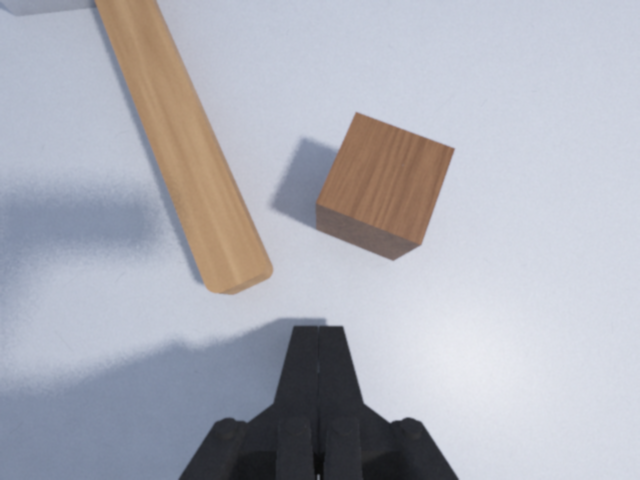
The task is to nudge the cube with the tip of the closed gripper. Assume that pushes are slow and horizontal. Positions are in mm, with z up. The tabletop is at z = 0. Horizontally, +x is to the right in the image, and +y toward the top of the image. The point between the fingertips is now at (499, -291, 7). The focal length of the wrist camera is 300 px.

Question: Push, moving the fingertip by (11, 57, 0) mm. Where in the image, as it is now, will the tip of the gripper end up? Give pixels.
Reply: (342, 213)

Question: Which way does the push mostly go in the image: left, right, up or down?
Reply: up

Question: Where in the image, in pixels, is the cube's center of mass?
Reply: (376, 194)

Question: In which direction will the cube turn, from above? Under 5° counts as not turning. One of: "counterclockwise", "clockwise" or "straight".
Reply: clockwise
